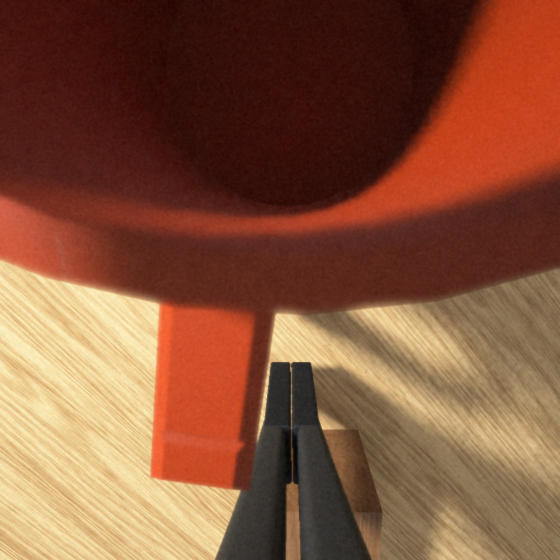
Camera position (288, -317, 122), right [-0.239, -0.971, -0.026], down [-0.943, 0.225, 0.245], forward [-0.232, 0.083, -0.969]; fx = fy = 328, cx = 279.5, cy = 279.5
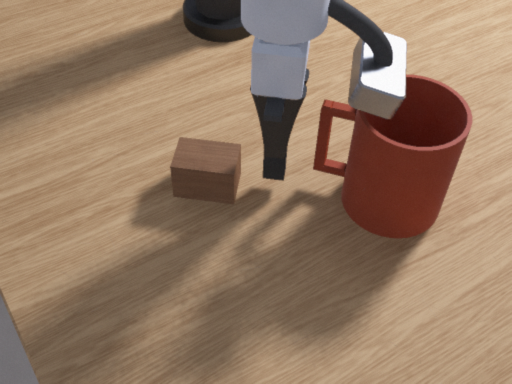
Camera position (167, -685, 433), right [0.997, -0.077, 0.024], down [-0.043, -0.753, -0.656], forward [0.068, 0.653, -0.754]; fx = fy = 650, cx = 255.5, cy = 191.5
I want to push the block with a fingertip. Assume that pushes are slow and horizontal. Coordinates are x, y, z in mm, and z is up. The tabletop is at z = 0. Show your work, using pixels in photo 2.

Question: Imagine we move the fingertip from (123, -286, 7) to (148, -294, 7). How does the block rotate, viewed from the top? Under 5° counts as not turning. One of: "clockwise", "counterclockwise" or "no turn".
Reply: Center of mass: (206, 170)
Path: (160, 170) to (188, 176)
The line of the push goes through the center of mass.
That leaves almost no lever to turn it.
Answer: no turn
